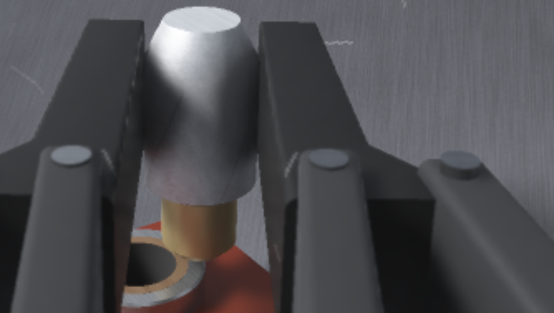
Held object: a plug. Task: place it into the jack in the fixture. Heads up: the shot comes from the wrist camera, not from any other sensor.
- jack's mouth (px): (137, 264)
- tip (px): (199, 246)
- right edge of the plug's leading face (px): (224, 246)
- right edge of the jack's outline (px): (176, 263)
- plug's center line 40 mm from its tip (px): (201, 35)
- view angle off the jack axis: 57 degrees
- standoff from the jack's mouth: 2.9 mm
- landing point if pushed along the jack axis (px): (199, 260)
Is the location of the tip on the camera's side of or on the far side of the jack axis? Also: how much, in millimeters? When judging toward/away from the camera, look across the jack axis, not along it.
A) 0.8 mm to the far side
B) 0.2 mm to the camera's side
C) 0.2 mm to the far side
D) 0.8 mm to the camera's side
A
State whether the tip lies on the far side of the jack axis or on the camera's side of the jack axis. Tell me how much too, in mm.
far side, 0.8 mm
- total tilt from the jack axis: 0 degrees
